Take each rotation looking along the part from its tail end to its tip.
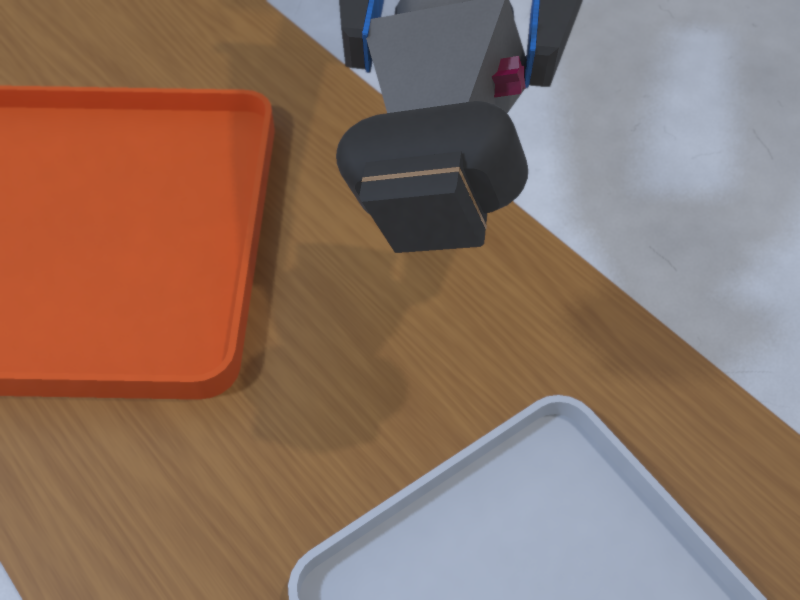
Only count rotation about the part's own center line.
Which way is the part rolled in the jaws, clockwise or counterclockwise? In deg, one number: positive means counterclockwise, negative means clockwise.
-19
